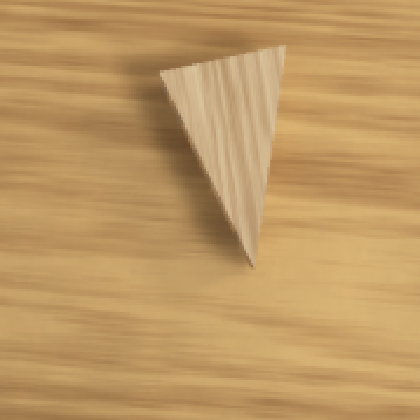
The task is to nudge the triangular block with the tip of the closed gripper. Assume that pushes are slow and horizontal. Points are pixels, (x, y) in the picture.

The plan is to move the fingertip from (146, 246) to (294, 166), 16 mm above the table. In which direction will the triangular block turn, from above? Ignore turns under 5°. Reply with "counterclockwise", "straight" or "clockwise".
counterclockwise

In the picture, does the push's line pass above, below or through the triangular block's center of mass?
Below it

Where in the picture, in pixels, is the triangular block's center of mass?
(231, 136)
